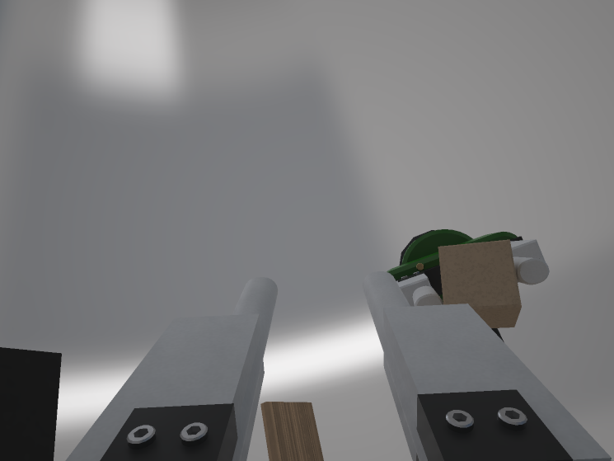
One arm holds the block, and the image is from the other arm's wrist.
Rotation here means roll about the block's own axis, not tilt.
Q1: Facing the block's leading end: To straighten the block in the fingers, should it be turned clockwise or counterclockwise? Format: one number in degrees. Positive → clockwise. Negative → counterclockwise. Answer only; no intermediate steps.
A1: -16
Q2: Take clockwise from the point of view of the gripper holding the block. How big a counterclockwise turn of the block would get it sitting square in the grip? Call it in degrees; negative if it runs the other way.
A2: -16
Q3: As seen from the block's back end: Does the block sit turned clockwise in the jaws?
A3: no
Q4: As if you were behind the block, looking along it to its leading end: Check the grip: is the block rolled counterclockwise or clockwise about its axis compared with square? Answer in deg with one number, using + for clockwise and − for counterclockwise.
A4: -16
